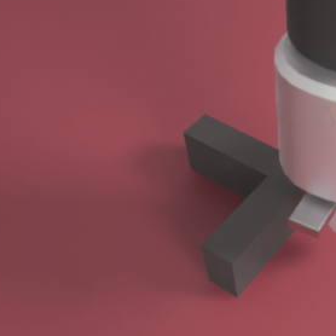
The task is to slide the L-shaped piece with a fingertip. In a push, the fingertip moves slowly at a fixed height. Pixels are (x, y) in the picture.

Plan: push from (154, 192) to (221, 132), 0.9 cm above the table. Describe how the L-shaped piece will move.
It slides, and turns clockwise by about 30° (seen from above).
